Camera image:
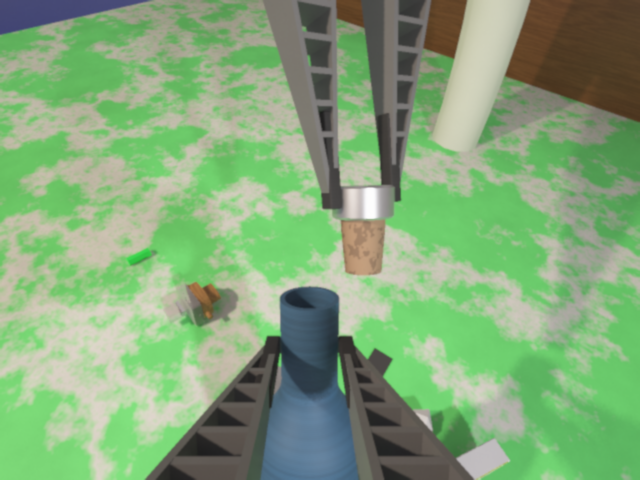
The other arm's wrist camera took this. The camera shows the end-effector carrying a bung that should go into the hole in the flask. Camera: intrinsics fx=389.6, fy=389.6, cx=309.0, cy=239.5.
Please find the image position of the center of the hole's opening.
(309, 297)
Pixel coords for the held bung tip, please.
(363, 271)
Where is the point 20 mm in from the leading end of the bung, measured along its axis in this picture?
(362, 224)
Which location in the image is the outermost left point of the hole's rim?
(284, 296)
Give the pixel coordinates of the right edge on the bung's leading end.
(381, 271)
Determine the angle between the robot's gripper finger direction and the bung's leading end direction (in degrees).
3.1°
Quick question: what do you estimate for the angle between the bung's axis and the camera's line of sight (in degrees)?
76.9°
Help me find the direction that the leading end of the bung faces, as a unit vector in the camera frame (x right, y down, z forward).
[0.03, 0.99, 0.15]
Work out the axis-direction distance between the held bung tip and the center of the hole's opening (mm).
4 mm
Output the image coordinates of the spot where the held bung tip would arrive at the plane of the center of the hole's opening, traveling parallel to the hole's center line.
(362, 280)
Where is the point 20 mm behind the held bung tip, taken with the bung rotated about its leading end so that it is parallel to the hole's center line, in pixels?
(364, 225)
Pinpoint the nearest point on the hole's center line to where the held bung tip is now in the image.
(309, 287)
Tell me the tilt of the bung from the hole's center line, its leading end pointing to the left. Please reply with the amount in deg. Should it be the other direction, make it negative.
-2.1
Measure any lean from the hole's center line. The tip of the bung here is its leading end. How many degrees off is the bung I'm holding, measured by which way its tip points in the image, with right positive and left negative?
2.1°
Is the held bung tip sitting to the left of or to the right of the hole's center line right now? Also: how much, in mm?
Right, 22 mm
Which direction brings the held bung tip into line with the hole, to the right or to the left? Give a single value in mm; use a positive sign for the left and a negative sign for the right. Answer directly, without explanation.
22
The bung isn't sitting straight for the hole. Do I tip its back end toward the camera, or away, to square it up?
Toward
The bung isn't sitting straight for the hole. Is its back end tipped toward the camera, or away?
Away
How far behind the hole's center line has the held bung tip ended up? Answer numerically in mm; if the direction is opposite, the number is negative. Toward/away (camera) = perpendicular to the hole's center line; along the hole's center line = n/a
20
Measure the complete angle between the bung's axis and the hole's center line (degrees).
7.3°
